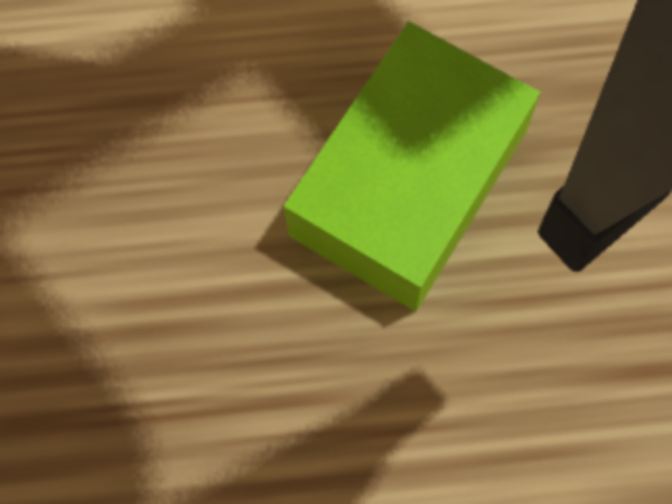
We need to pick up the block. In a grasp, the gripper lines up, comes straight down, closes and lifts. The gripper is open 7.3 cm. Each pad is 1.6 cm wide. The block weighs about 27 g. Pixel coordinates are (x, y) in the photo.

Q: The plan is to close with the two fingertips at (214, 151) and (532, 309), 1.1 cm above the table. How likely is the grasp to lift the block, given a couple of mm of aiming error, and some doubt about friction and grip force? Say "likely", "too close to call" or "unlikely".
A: likely
